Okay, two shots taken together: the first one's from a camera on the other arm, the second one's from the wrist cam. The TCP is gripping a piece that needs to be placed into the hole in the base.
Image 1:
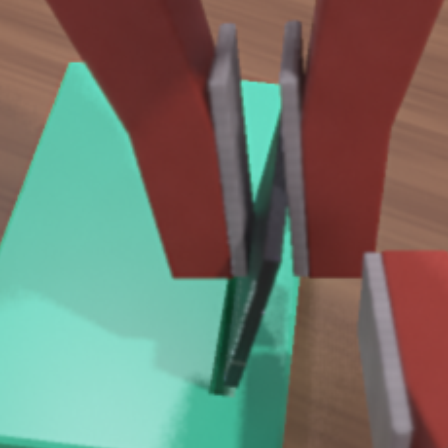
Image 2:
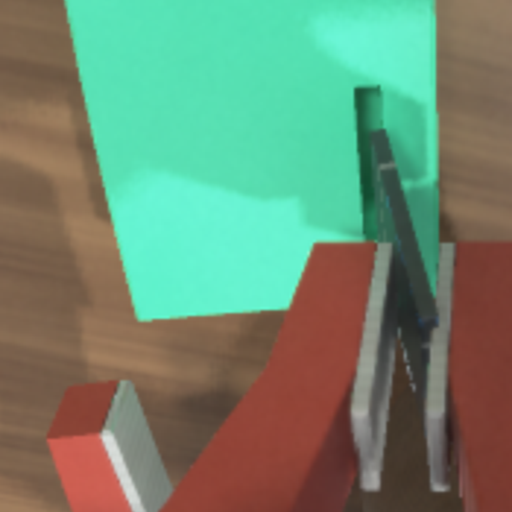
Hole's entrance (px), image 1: [231, 329]
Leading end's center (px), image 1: [239, 315]
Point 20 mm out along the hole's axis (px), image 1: [239, 230]
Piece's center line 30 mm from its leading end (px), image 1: [279, 187]
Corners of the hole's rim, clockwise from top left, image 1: [229, 268], [252, 270], [234, 397], [208, 394]
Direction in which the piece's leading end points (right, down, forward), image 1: [-0.15, 0.50, 0.85]
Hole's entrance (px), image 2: [371, 167]
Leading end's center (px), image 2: [381, 195]
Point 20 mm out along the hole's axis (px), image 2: [378, 252]
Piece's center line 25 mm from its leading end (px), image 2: [419, 336]
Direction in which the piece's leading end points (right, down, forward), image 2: [-0.26, -0.76, 0.60]
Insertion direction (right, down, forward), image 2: [-0.15, -0.64, 0.75]
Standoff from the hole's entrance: 4.9 mm
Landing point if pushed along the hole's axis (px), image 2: [380, 176]
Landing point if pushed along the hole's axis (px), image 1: [237, 337]
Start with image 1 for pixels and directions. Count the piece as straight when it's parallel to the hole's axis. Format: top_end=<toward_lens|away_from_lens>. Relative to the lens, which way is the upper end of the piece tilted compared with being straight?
top_end=toward_lens
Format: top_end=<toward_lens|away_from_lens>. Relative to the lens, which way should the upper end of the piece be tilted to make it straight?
top_end=away_from_lens
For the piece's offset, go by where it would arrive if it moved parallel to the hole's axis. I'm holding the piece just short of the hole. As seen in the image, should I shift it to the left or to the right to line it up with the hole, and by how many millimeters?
To the left, 1.0 mm
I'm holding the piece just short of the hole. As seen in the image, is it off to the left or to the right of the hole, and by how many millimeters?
To the right, 1.0 mm
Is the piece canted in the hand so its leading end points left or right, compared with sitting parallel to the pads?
Left
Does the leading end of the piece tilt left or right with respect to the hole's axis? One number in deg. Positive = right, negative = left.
-7
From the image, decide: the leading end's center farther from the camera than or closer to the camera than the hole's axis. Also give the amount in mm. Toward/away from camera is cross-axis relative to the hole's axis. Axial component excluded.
Closer, 1.6 mm
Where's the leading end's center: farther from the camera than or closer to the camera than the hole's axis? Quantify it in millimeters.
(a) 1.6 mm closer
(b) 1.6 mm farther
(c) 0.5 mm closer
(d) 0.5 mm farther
a
